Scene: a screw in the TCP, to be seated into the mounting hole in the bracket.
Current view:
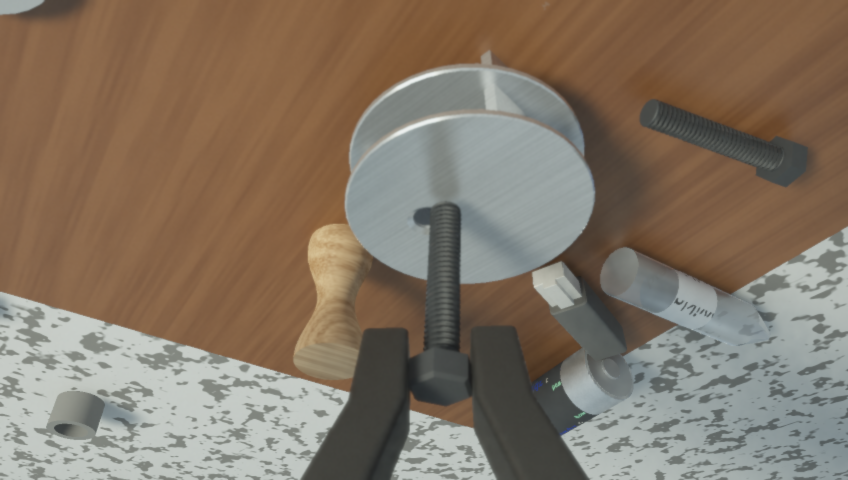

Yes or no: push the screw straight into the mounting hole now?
No. Tilt the screw's tail end 2.7° right, pivoting on its tip. Shift the screw 4 mm left and 8 mm to the far side. Then slide it straight in.
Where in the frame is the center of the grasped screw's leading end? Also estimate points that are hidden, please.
x=445, y=211
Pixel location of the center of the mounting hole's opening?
x=428, y=221
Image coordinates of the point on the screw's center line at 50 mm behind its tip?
x=440, y=391
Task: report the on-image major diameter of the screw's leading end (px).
31 px
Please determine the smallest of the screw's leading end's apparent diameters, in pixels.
21 px
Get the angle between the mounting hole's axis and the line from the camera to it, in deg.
48.7°
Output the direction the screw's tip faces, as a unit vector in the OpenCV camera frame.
[0.05, -0.75, 0.66]
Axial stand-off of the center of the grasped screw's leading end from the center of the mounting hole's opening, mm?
3 mm
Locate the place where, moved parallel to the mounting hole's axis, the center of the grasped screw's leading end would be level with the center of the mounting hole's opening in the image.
x=445, y=201
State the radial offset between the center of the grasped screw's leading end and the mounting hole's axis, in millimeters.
9 mm
